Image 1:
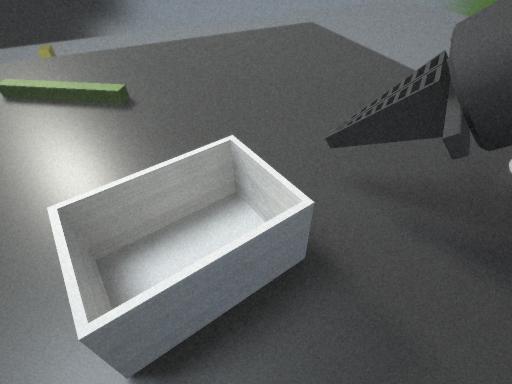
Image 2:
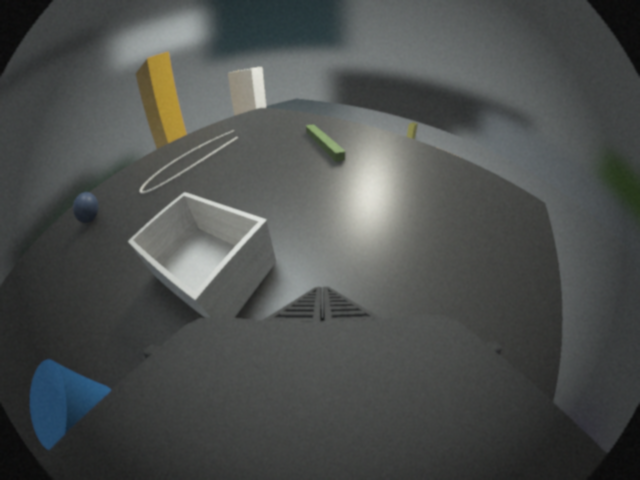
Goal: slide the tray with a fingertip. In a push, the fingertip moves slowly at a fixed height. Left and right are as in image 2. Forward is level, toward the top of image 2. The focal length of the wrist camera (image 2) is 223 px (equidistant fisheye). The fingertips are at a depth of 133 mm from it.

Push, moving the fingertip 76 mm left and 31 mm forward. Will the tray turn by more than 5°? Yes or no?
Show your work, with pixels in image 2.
The push goes from [322, 293] to [220, 254].
In image 2, it goes mostly left.
The center of mass is at [200, 255]. Projected to the push's height, it's at [192, 242].
The push's line passes through the center of mass.
Pushing left, through the center of mass, slides it with almost no turn.
Answer: No

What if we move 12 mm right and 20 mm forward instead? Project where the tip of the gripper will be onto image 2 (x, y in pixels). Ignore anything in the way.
[339, 267]

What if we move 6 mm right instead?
[332, 293]
